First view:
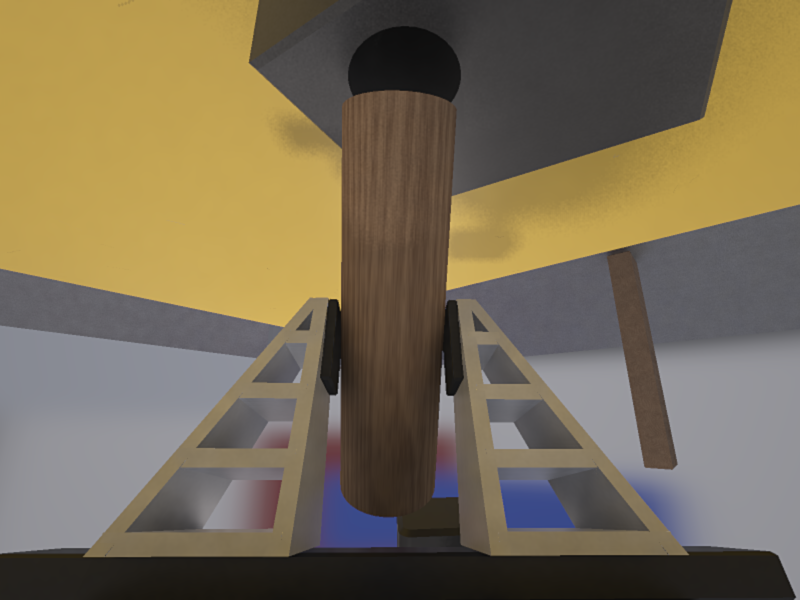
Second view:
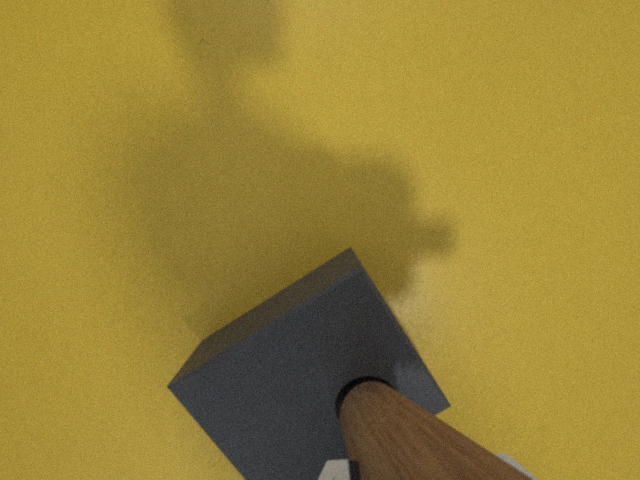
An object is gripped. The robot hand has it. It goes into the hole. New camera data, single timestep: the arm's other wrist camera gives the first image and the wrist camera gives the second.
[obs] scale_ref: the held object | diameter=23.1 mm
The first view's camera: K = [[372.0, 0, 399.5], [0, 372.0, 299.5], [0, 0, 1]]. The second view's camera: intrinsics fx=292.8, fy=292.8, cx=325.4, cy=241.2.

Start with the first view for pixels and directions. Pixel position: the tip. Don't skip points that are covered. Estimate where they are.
(399, 111)
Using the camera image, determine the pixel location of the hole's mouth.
(404, 82)
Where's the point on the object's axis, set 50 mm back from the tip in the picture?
(392, 347)
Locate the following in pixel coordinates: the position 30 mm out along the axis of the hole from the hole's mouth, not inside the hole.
(404, 209)
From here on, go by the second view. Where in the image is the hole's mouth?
(367, 405)
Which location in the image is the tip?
(373, 419)
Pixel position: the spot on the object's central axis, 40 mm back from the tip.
(411, 470)
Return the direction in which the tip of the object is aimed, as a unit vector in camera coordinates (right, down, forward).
[-0.04, 0.31, 0.95]
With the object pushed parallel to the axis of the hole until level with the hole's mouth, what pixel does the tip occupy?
(370, 403)
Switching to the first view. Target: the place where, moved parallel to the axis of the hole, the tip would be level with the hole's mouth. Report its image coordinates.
(399, 84)
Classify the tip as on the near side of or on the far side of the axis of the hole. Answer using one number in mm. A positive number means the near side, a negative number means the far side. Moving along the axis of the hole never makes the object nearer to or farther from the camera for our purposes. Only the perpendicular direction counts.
-1
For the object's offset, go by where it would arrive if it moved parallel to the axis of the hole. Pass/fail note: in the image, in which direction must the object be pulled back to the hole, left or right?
Right
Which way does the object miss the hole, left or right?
left
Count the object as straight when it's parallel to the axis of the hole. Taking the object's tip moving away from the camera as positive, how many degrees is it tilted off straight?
-28°
